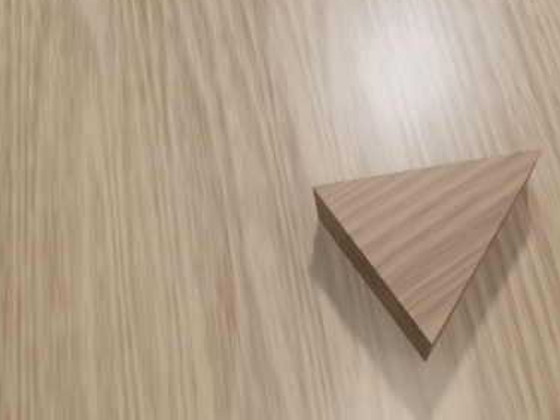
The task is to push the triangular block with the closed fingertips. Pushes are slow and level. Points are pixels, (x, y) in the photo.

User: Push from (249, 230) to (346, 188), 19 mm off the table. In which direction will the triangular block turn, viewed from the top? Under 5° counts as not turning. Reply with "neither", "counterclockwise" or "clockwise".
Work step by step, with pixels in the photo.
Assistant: In the photo, it goes mostly right.
The center of mass is at (427, 236). Projected to the push's height, it's at (429, 227).
The push's line passes above the center of mass.
Pushing right, above the center of mass, turns it clockwise.
Answer: clockwise
